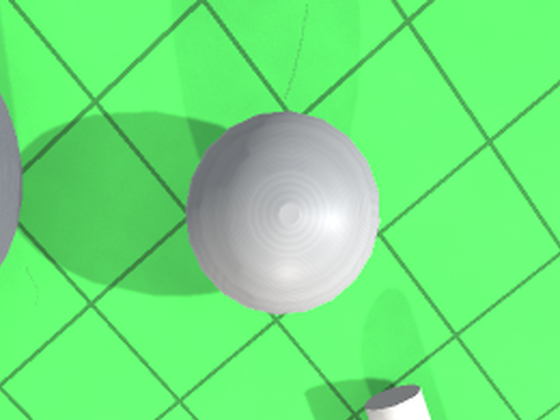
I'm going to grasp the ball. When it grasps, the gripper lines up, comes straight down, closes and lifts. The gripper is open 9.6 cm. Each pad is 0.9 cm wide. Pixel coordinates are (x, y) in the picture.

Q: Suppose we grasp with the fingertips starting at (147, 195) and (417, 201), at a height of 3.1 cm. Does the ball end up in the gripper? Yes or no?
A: Yes
